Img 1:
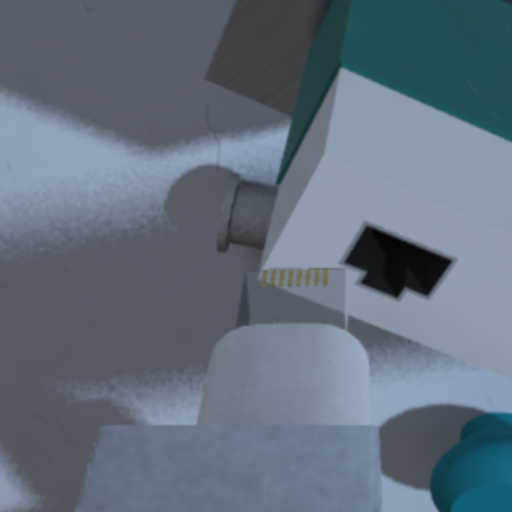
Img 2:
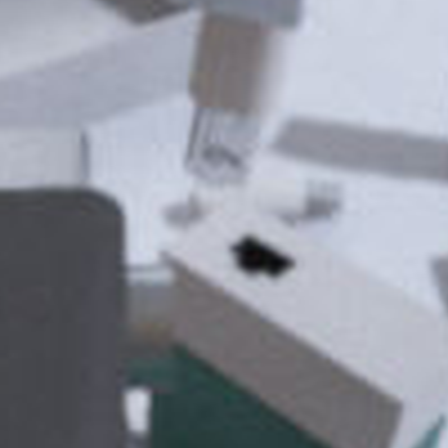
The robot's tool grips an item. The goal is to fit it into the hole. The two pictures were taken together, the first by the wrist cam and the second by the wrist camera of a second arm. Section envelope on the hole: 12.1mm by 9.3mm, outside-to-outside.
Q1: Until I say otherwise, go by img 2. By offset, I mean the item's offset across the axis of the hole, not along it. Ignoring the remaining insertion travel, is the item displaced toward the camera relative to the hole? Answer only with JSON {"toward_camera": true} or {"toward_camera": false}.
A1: {"toward_camera": false}
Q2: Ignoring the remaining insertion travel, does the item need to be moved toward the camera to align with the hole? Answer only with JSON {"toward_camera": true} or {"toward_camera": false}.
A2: {"toward_camera": true}
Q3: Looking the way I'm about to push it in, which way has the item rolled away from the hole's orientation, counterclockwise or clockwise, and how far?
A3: Counterclockwise, 26.5°.
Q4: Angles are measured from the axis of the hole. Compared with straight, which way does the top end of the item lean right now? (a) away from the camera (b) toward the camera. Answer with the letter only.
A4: a
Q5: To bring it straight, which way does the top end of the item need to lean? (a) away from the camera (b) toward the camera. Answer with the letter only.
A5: b
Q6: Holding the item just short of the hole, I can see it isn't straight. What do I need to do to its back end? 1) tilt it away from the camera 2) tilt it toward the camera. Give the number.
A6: 2
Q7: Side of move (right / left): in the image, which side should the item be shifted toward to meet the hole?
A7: Right
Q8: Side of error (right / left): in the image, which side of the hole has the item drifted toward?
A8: Left
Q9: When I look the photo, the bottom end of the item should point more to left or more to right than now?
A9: right
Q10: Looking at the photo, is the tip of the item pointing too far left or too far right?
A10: It's pointing too far left.
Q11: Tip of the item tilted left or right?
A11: Left
